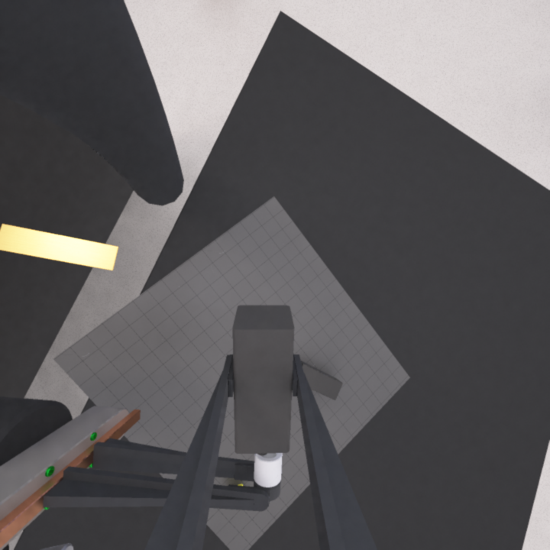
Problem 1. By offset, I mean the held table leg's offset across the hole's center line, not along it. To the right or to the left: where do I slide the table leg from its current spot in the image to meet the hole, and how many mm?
To the right, 4 mm

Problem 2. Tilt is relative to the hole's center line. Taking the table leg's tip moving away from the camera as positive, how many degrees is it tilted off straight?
16°

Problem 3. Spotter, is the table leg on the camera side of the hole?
Yes
